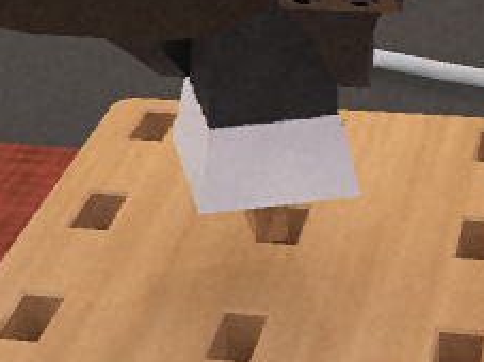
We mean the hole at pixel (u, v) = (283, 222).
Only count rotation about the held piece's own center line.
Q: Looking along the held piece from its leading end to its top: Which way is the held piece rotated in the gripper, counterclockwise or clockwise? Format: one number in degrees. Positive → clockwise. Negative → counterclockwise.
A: +24

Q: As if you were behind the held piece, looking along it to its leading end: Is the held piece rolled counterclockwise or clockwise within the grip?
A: counterclockwise
